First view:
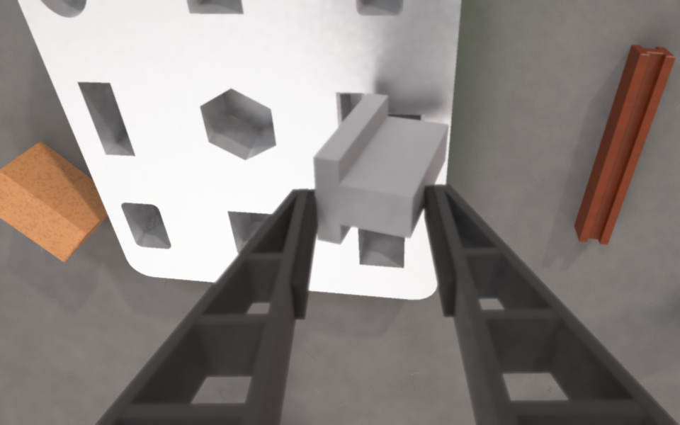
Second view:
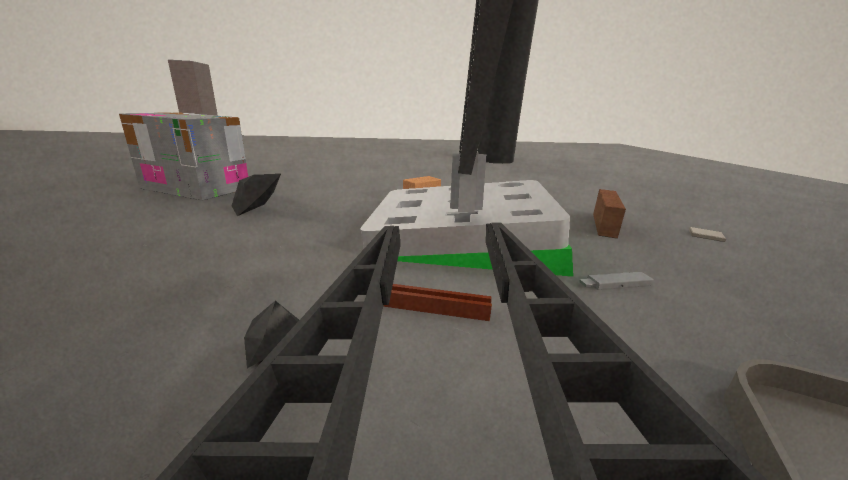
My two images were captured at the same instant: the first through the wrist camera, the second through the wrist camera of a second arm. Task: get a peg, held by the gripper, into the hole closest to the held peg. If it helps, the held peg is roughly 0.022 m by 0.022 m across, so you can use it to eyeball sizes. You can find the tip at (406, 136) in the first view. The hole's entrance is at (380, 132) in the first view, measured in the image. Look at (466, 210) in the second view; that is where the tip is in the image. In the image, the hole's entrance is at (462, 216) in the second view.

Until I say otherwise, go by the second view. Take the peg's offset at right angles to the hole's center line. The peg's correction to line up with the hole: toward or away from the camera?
Away
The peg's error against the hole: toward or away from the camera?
Toward
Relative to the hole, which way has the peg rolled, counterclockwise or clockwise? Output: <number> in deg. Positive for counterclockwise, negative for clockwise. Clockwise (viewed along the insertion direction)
0
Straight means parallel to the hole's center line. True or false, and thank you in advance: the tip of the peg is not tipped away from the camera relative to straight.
True
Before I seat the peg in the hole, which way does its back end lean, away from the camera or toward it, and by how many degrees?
Away from the camera, by 11 degrees.
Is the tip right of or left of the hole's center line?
Right
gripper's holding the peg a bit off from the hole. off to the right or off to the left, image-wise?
to the right
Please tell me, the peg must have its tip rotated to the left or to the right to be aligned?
To the right.
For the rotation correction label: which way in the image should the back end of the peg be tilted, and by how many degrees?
Left, 7°
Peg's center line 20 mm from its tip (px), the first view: (384, 172)
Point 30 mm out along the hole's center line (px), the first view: (367, 198)
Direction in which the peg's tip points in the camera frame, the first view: [0.35, -0.53, 0.77]
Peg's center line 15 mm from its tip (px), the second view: (467, 187)
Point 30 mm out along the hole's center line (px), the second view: (459, 173)
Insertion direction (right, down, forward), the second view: [0.10, 0.93, 0.37]
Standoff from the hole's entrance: 7 mm
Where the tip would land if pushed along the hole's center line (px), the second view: (466, 219)
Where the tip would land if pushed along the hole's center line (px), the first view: (408, 123)
